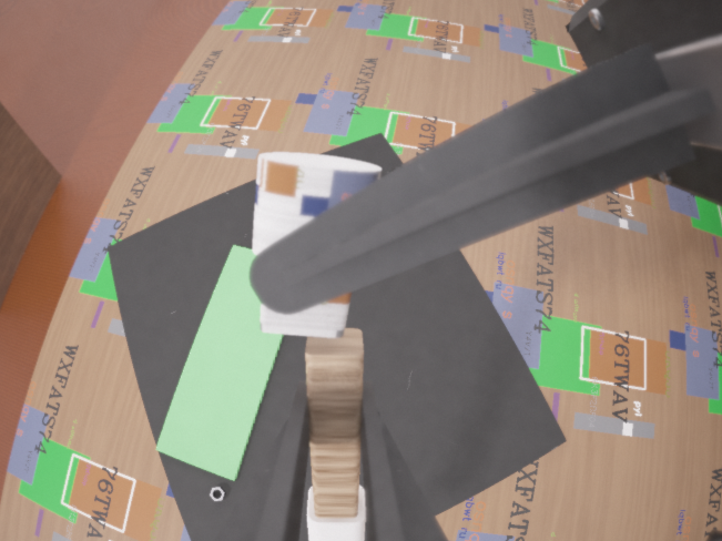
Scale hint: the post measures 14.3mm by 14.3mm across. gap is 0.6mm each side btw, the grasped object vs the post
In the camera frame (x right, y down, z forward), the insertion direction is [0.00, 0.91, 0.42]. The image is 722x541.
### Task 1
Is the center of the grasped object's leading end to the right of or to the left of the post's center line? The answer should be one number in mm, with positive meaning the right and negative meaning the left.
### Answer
-8

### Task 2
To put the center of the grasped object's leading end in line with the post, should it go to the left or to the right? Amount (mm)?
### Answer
right, 8 mm

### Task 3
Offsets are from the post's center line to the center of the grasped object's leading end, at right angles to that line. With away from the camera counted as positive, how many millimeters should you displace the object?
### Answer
1 mm

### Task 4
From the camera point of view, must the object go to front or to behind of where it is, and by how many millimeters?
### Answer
To behind, 1 mm

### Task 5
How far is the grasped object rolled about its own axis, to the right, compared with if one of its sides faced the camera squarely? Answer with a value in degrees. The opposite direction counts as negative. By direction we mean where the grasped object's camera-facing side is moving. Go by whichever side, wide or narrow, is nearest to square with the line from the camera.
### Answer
+4

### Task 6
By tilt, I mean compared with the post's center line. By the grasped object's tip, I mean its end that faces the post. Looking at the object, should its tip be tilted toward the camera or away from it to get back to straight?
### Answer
toward

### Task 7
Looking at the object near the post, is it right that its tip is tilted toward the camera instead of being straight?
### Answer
No

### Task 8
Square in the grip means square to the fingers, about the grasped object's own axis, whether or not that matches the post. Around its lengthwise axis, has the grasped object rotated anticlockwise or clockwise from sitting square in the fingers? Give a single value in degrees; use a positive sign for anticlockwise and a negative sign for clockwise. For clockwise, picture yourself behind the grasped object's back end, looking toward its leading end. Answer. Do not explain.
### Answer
+21

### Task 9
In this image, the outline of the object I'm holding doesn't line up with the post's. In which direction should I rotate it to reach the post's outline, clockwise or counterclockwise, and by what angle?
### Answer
Clockwise, 5°.

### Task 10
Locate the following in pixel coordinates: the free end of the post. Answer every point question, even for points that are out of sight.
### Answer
[334, 341]

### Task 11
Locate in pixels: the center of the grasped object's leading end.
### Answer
[301, 311]

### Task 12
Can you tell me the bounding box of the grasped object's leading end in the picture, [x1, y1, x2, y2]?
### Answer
[259, 287, 343, 339]

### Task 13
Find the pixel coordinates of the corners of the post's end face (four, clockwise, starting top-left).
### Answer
[308, 328], [361, 328], [363, 355], [304, 355]

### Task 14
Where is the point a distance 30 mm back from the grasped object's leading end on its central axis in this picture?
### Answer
[316, 195]

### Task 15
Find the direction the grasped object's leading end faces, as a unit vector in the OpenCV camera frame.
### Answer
[-0.15, 0.81, 0.57]

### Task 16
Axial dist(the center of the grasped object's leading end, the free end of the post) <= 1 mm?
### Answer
no

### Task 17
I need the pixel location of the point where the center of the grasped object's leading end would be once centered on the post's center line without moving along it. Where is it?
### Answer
[334, 308]

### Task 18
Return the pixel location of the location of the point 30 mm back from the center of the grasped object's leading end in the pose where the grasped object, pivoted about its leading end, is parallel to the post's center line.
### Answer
[297, 188]

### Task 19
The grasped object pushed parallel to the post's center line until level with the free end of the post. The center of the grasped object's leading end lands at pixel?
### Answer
[303, 344]
